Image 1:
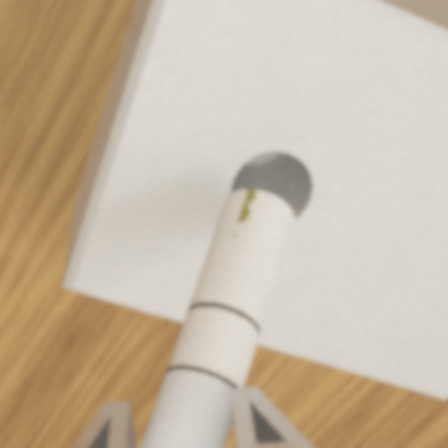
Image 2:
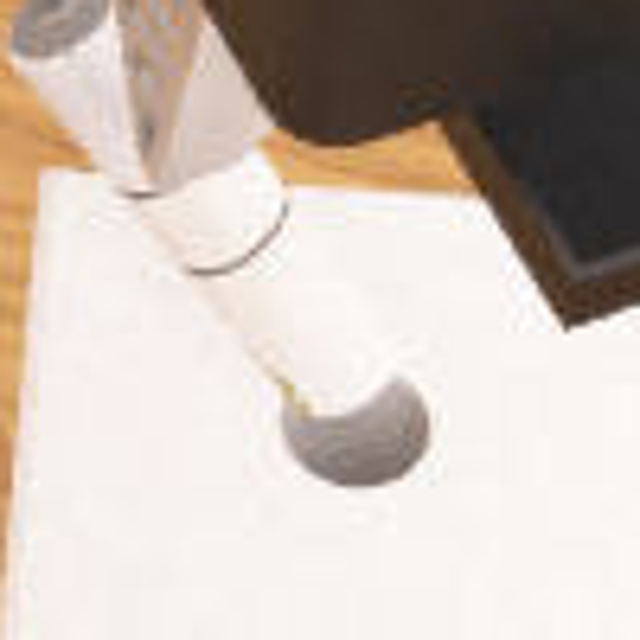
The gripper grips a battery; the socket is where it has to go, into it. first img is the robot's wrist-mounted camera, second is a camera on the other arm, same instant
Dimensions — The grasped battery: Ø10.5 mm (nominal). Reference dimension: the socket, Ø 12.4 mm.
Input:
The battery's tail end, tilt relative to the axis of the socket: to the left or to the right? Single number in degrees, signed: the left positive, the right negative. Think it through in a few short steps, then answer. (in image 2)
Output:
Leading end at x=346, y=369
30 mm back along its center line: x=156, y=131
If it were straight, that would be at x=378, y=148
The difference has a component of 224.4 px to the left
At about 13.25 px/mm, that's 224.4 / 13.25 = 16.9 mm
Its tail end leans asin(16.9 / 30) = 34° that way, so its leading end points to the right
Final answer: 34
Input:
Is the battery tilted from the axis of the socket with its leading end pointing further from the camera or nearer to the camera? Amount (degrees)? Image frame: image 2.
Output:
6° nearer
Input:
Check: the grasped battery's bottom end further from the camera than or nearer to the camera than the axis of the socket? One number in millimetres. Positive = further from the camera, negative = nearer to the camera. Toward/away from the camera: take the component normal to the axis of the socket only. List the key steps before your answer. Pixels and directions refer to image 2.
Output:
Image 2: leading end at x=346, y=369, socket at x=355, y=424
Image 1: leading end at x=260, y=210, socket at x=271, y=191
Let g be the gap along the axis, d the offset away from image 2's camera, and s the offset to the right in image 2
s ≈ -1.3 mm
In image 2 it looks 4.4 mm out along the axis: 0.55 g + 0.84 d = 4.4
In image 1 it looks 2.1 mm out along the axis: 0.46 g - 0.61 d - 0.65 s = 2.1
Solving: g = 5.2 mm, d = 1.8 mm
Final answer: 1.8
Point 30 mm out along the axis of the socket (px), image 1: x=299, y=304
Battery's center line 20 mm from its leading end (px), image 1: x=220, y=331
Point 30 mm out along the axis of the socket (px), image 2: x=387, y=210
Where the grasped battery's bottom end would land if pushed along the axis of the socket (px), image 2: x=341, y=403
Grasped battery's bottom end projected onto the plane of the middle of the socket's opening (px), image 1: x=256, y=194
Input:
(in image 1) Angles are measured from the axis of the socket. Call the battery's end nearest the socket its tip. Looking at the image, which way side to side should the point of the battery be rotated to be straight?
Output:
Left
